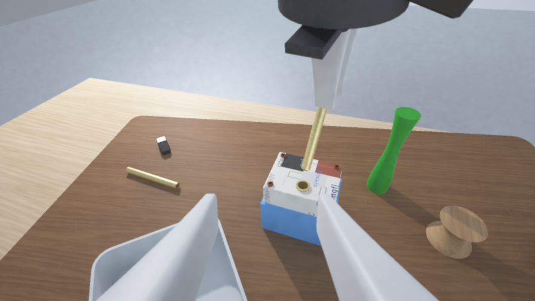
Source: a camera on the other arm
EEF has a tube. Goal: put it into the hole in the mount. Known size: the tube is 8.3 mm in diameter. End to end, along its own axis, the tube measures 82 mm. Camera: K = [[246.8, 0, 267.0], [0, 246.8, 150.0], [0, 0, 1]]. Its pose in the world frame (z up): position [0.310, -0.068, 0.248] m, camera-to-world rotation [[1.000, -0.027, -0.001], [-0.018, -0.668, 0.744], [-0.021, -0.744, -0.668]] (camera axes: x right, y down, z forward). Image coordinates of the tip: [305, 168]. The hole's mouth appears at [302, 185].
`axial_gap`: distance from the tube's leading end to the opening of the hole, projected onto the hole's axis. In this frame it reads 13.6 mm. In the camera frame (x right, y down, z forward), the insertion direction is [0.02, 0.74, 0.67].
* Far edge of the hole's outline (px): [303, 181]
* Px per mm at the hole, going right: 1.1
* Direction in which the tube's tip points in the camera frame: [-0.21, 0.94, 0.29]
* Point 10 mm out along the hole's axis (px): [303, 177]
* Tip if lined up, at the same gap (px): [304, 175]
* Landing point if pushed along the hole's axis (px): [304, 178]

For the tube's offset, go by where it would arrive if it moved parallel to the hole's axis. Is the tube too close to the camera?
No.

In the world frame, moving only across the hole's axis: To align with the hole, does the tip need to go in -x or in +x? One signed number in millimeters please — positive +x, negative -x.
-2.6

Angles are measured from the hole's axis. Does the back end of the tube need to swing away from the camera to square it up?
No

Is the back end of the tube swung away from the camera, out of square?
Yes

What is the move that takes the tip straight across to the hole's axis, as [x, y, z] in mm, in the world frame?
[-2.6, -8.2, 0.0]

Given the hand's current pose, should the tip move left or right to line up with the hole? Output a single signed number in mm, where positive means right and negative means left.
-0.8

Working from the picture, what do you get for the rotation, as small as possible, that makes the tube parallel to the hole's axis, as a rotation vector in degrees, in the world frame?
[24, -14, 0]
